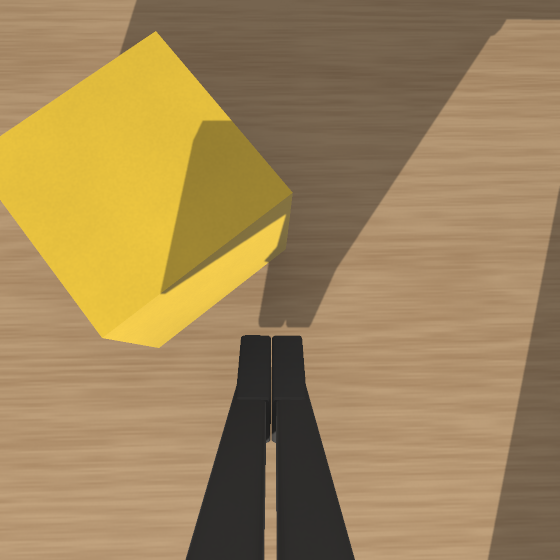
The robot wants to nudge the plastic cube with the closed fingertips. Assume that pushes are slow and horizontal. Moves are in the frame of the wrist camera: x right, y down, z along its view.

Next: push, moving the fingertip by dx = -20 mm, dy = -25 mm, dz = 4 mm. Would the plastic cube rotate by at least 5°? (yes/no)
no

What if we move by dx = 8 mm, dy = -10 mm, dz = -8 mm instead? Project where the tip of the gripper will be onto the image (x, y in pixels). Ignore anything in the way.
(298, 325)

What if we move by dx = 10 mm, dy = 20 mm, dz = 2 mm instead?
(304, 421)

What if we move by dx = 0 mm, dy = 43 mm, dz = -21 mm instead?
(270, 536)

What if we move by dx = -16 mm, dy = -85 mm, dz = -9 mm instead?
(215, 58)
